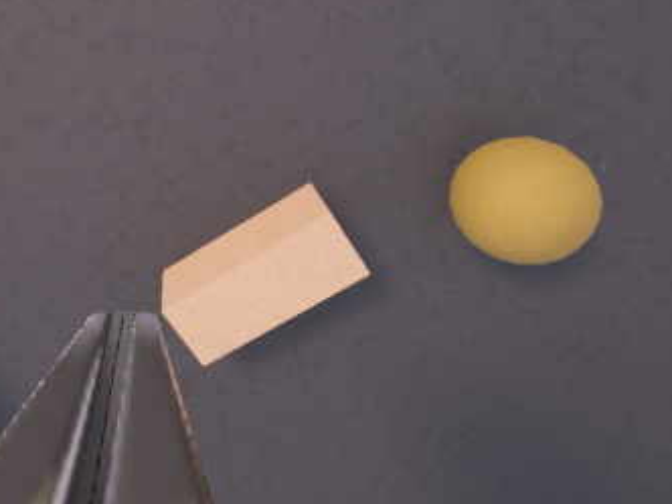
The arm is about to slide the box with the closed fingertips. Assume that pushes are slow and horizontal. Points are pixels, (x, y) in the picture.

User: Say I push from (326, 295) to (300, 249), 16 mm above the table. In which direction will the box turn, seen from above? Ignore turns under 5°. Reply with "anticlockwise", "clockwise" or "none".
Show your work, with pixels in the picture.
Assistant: In the picture, it goes mostly up.
The center of mass is at (258, 272). Projected to the push's height, it's at (257, 267).
The push's line passes right of the center of mass.
Pushing up, right of the center of mass, turns it counterclockwise.
Answer: anticlockwise
